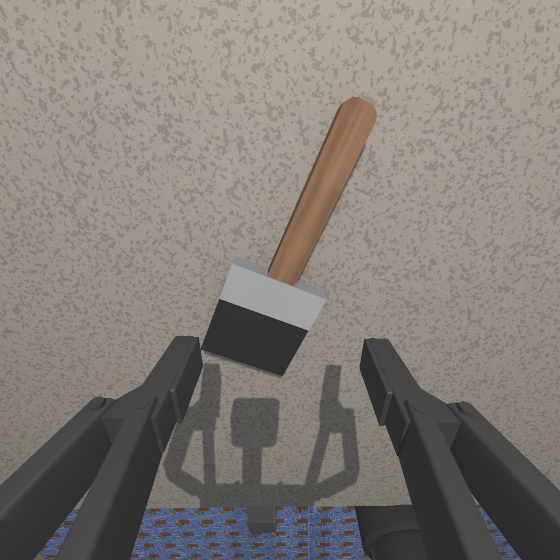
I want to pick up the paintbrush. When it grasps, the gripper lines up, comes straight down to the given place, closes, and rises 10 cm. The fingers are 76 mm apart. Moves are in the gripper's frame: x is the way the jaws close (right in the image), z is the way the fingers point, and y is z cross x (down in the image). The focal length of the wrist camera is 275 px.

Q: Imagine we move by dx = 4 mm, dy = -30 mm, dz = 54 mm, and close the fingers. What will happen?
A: It's held firmly, and lifts cleanly.
